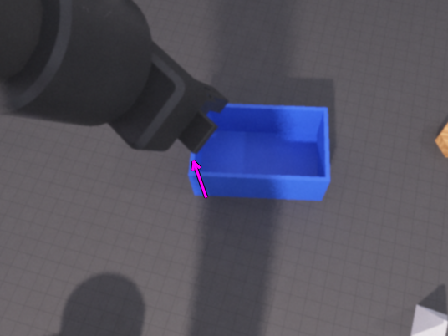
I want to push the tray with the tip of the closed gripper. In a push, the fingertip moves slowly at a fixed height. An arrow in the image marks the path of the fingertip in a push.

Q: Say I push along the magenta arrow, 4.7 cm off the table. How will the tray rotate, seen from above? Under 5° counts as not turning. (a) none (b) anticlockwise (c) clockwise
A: c
